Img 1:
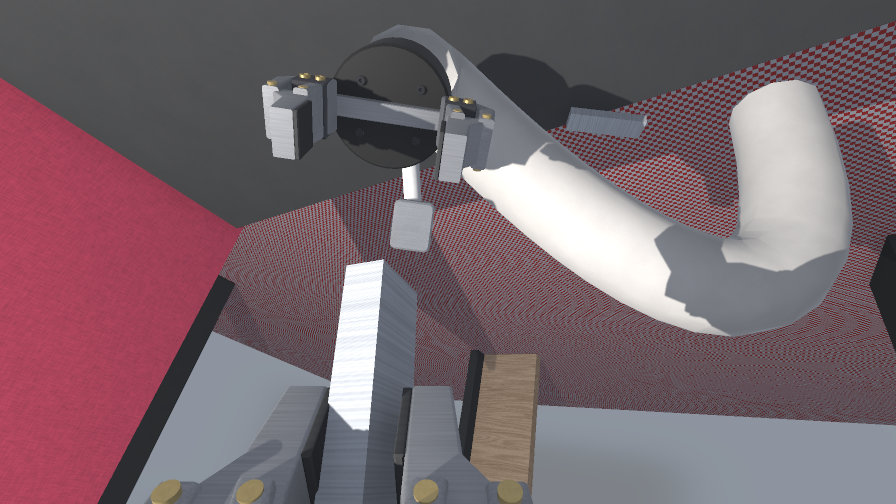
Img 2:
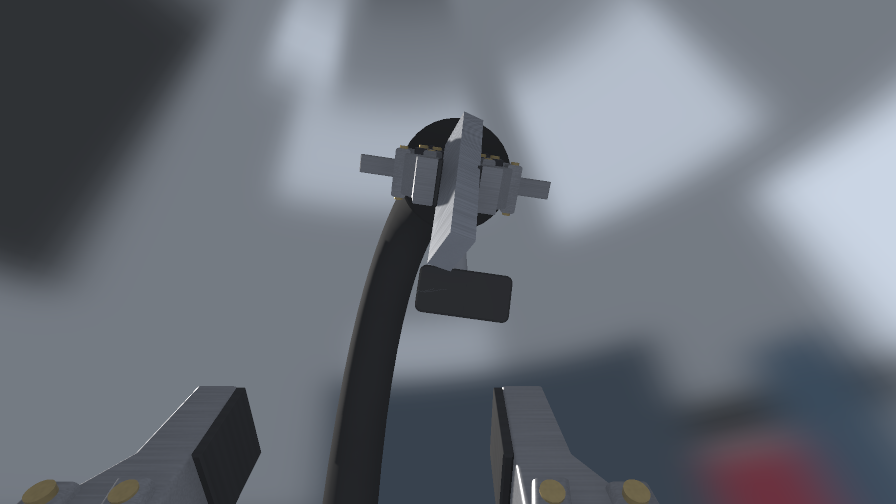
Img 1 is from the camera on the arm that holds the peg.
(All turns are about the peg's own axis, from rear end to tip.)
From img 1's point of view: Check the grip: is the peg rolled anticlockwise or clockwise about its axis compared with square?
Anticlockwise
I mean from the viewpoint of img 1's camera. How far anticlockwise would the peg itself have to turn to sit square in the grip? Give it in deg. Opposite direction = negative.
-18.2
